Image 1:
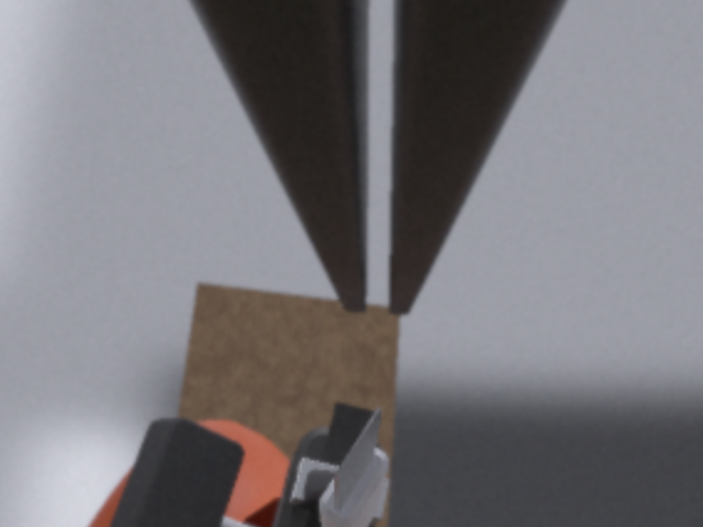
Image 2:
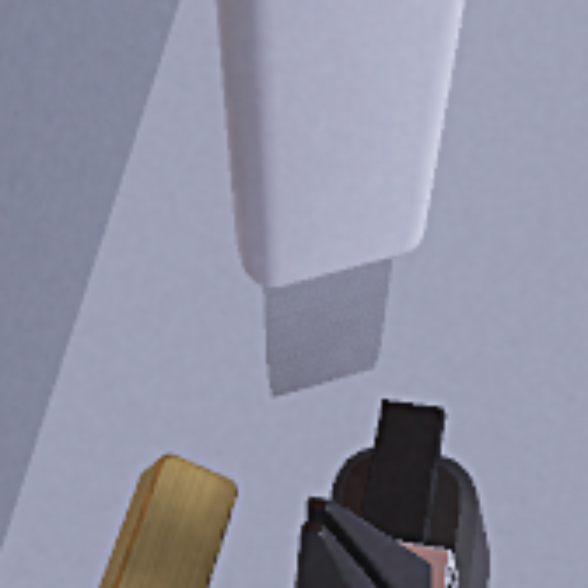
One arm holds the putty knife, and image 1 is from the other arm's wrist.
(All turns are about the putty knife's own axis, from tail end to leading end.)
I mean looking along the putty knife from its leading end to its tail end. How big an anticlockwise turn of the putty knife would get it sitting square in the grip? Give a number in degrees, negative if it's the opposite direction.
20

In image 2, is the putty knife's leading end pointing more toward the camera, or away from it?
away

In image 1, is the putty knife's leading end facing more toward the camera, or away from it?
toward
